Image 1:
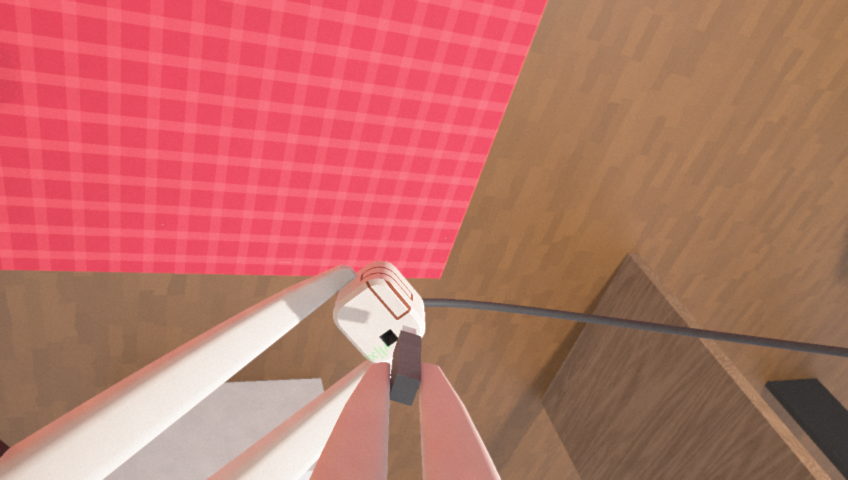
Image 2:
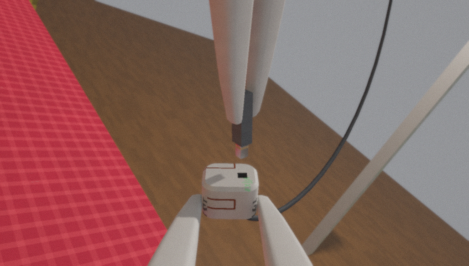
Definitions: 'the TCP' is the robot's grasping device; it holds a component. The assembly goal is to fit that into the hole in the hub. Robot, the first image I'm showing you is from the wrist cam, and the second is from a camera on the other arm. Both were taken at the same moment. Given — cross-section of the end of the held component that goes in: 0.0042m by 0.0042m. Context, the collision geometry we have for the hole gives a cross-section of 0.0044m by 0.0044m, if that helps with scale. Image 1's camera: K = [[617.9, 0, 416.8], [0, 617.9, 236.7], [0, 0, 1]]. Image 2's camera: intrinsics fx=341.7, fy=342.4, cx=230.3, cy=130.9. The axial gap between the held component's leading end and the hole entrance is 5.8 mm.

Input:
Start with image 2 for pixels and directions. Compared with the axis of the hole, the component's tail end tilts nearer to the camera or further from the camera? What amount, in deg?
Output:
0 degrees
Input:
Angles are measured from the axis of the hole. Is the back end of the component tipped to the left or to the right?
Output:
left
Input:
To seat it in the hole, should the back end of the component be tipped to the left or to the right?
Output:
right
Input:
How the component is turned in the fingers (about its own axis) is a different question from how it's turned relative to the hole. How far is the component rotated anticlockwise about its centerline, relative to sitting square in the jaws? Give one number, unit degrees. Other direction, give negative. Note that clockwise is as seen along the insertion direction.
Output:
-16
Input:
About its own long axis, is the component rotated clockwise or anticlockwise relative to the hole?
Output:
Anticlockwise
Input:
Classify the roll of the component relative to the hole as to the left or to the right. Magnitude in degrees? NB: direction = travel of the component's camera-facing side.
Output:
Right, 34 degrees
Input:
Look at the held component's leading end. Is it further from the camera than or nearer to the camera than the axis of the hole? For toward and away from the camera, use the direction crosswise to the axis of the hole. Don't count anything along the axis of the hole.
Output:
Further
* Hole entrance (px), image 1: [389, 337]
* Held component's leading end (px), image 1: [407, 333]
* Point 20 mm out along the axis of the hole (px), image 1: [386, 373]
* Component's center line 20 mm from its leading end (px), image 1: [405, 367]
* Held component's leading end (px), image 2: [241, 155]
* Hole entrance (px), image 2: [242, 175]
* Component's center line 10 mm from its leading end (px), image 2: [241, 136]
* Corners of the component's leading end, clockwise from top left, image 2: [235, 155], [242, 152], [248, 156], [240, 159]
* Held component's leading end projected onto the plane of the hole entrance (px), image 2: [241, 166]
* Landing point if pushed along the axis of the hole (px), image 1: [407, 323]
